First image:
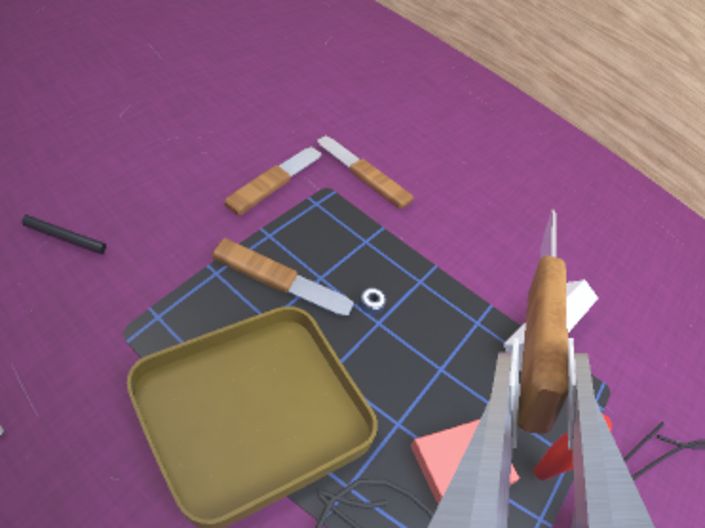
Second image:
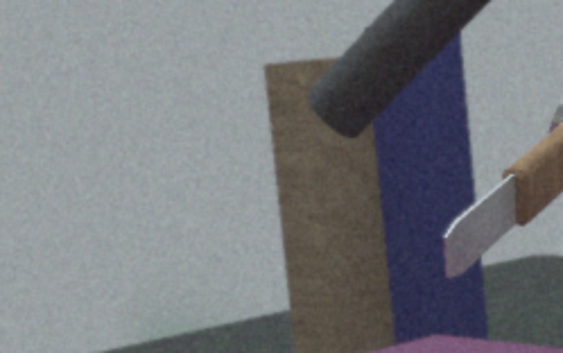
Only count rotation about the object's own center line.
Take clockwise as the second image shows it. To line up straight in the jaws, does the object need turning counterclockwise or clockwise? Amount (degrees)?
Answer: 16 degrees clockwise
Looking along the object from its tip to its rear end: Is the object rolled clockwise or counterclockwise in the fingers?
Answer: counterclockwise
